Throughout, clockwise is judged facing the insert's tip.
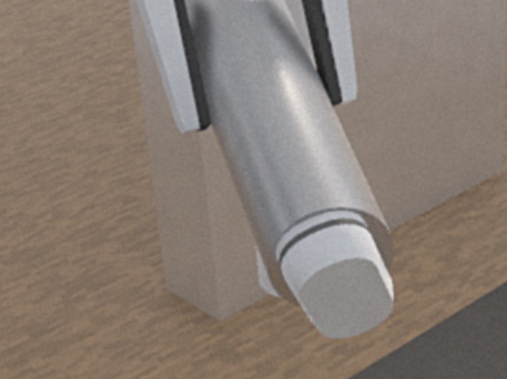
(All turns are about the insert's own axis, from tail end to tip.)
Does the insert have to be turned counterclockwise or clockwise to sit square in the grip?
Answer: Clockwise
